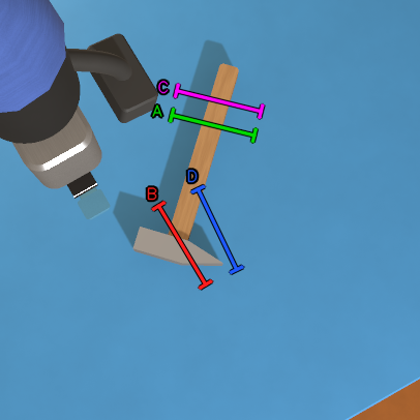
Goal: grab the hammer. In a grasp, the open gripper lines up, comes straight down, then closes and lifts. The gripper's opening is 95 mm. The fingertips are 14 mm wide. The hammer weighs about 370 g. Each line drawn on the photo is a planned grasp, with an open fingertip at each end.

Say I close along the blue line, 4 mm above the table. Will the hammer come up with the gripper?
No.
